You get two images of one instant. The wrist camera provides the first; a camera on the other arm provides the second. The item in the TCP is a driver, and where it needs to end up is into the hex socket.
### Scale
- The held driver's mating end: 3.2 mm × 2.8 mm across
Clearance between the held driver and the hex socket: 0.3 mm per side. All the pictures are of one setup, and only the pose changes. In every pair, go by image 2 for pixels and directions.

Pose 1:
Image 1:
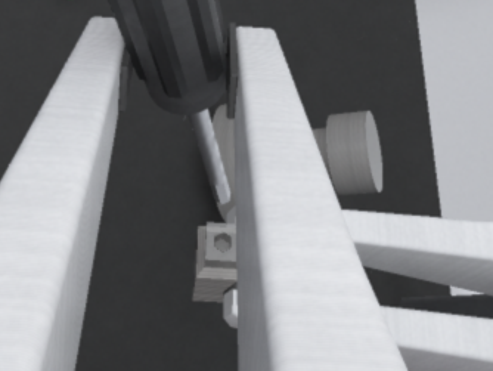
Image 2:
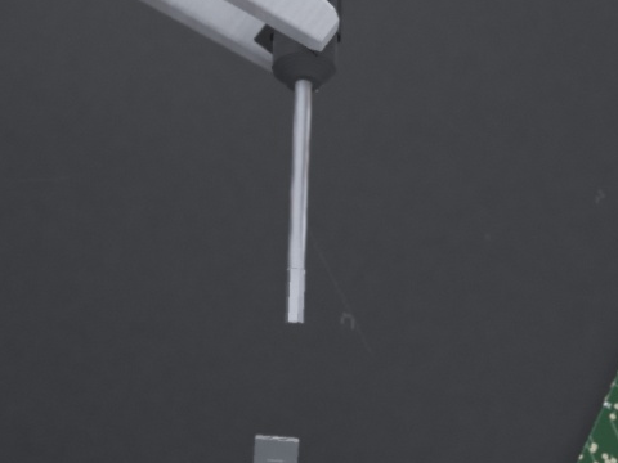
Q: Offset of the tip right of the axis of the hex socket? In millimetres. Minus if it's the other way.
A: 1

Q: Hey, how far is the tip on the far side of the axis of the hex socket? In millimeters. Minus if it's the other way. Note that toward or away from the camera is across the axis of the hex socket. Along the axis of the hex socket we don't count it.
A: 2
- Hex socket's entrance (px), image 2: [277, 438]
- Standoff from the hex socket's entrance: 20 mm

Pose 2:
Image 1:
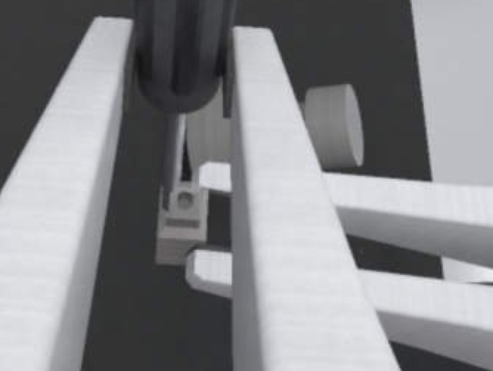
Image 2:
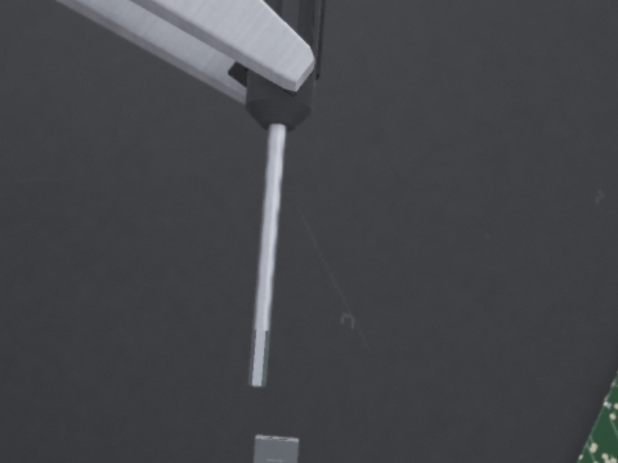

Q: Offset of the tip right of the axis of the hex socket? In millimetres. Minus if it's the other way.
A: -4

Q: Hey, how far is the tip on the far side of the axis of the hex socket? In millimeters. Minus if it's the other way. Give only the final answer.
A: 3
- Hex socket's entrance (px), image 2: [277, 438]
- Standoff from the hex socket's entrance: 9 mm

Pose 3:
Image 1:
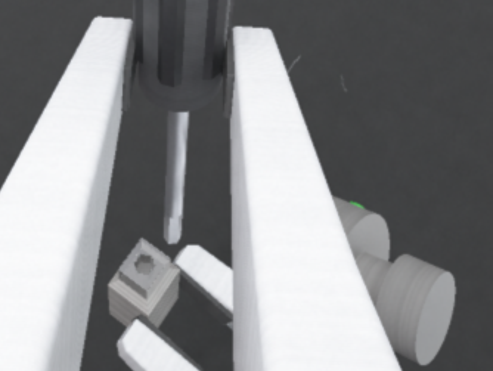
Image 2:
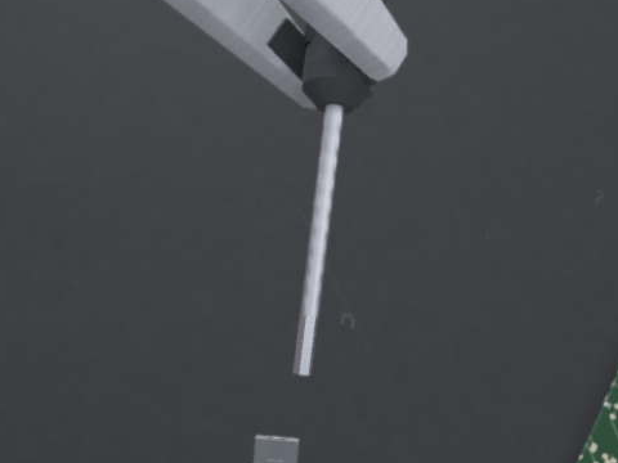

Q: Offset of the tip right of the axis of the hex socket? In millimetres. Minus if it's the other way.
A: 3

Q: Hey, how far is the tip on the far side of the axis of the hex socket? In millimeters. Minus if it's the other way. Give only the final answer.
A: -4
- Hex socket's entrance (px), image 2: [277, 438]
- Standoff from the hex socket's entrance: 11 mm

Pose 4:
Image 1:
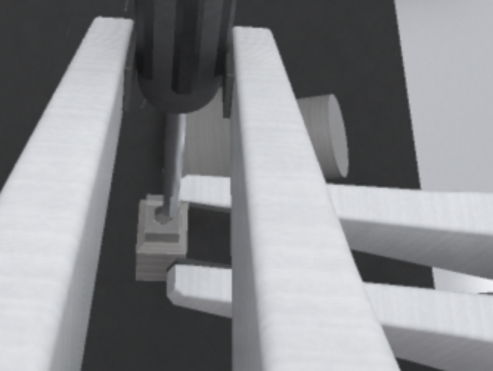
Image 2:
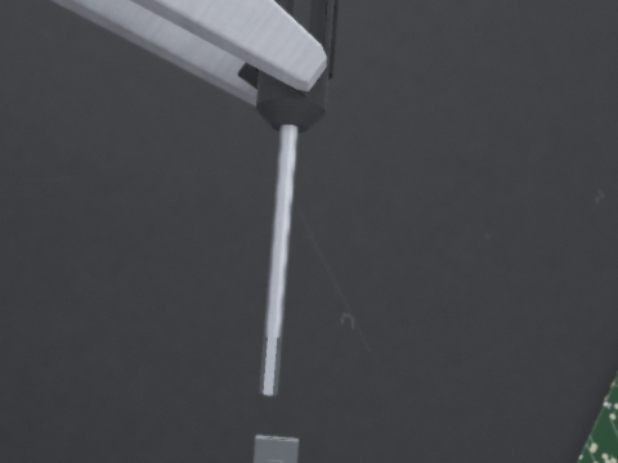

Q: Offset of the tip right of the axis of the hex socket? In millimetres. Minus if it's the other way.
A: -2

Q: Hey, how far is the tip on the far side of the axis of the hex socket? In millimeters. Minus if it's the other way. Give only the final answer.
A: -1
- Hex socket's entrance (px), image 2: [277, 438]
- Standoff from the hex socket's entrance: 7 mm

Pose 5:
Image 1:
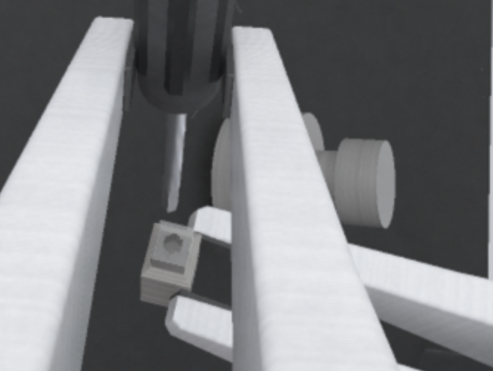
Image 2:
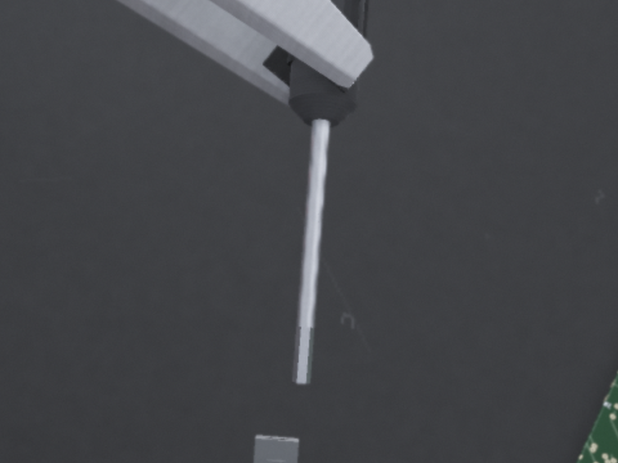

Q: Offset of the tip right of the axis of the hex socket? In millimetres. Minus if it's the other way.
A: 3

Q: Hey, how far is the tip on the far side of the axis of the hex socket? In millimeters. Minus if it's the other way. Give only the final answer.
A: 2
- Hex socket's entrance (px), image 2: [277, 438]
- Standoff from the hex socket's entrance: 10 mm

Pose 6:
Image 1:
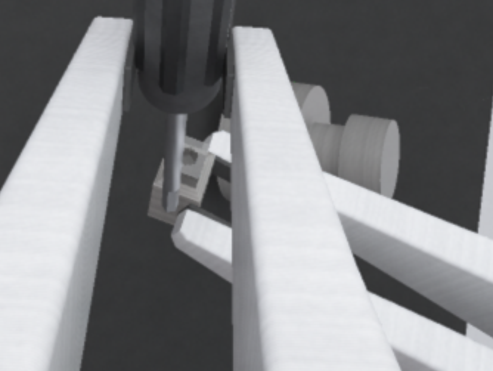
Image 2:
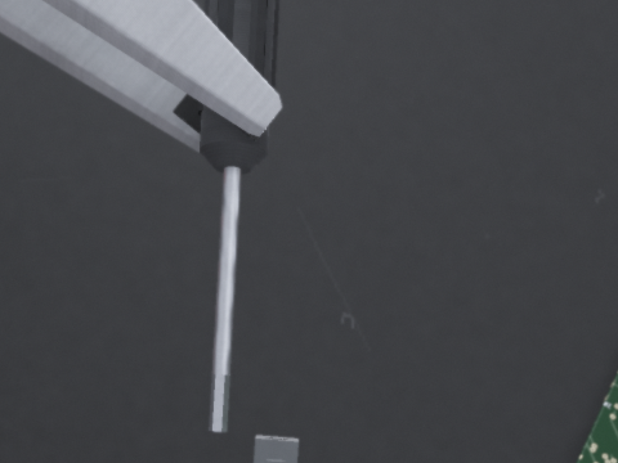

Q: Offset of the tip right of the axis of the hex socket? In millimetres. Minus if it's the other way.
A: -10

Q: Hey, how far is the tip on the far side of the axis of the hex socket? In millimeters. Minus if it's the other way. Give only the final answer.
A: 1
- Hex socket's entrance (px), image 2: [277, 438]
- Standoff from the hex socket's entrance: 0 mm
